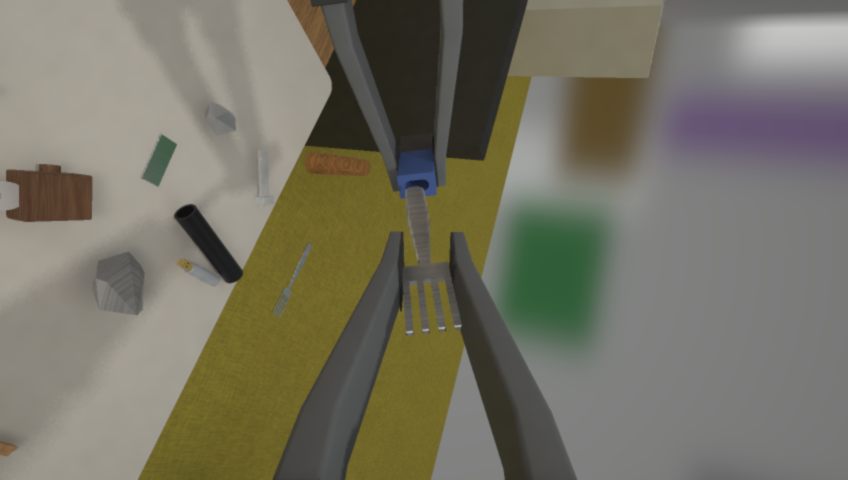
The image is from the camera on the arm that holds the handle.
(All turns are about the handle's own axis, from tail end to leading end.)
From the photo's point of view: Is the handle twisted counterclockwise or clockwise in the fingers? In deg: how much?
Counterclockwise, 5°
